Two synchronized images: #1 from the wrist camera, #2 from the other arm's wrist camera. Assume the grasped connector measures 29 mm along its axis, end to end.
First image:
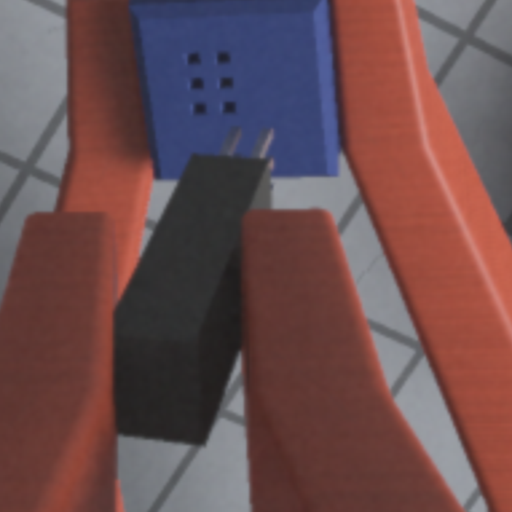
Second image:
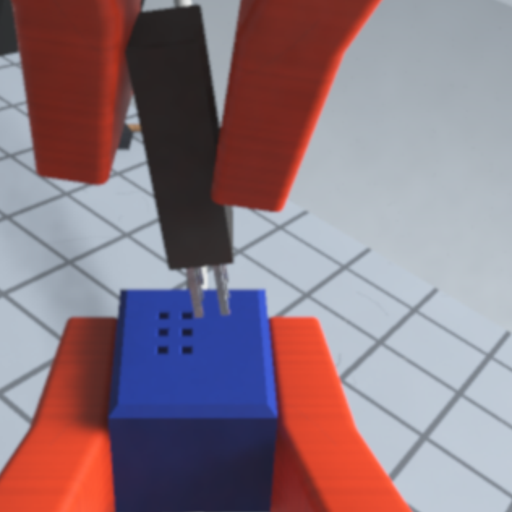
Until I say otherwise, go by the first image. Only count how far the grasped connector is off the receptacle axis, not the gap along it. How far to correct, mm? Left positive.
4.3 mm

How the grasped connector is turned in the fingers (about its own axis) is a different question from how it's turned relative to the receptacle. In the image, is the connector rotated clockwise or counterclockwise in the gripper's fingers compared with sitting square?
counterclockwise

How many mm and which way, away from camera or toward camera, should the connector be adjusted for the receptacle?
1.7 mm toward the camera.

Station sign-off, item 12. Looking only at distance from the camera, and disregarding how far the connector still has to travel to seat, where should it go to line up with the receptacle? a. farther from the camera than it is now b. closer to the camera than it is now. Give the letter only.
b

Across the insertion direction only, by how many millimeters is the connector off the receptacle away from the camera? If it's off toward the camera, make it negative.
+1.7 mm

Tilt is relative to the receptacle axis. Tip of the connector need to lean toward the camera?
Yes

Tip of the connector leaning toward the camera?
No

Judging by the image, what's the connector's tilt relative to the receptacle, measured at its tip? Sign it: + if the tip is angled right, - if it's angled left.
10°

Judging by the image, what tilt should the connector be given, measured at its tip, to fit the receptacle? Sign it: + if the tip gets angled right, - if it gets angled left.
-10°
